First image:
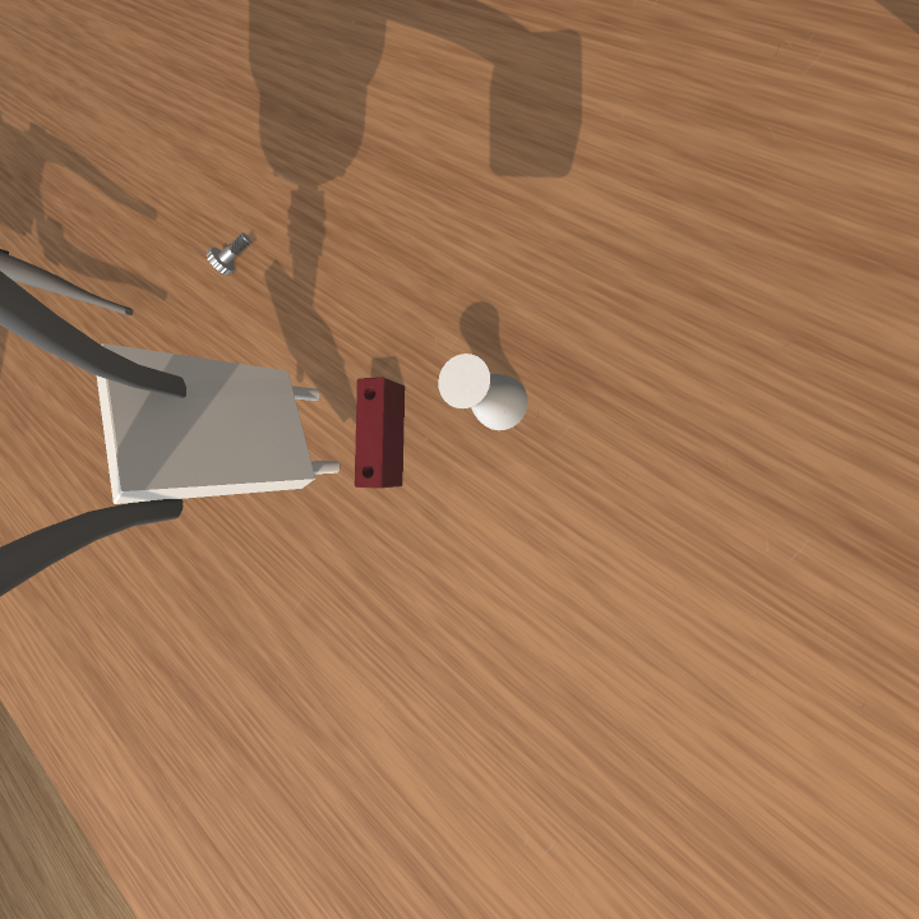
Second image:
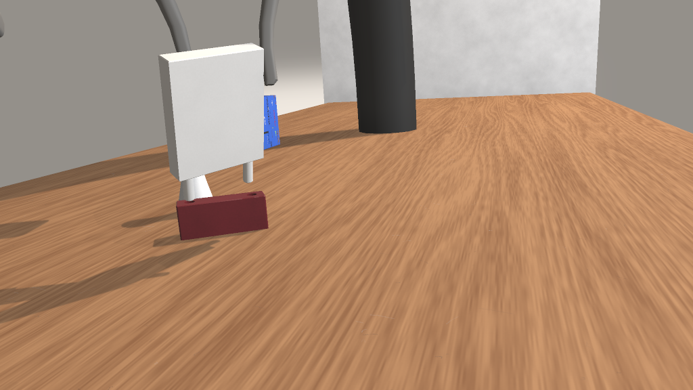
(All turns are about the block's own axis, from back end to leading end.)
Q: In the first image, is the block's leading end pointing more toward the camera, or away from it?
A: away
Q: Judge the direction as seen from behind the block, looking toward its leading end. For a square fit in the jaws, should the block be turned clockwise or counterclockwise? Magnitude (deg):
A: 23.7° clockwise
